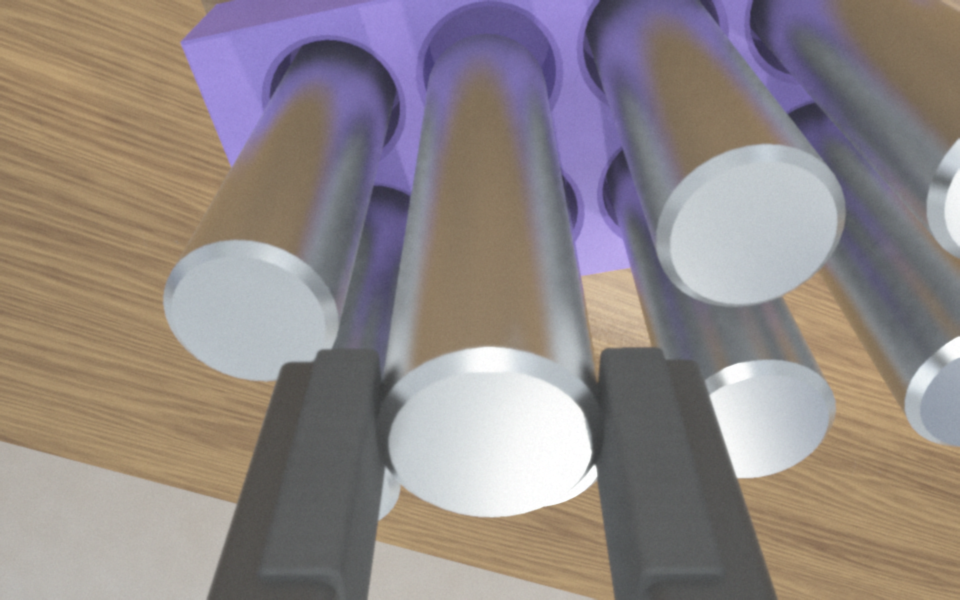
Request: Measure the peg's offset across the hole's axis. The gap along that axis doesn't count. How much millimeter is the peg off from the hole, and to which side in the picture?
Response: 0.8 mm to the left
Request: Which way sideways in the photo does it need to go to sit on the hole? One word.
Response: right
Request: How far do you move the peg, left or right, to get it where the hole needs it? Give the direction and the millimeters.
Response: 0.8 mm right
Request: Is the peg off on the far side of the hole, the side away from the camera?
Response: Yes
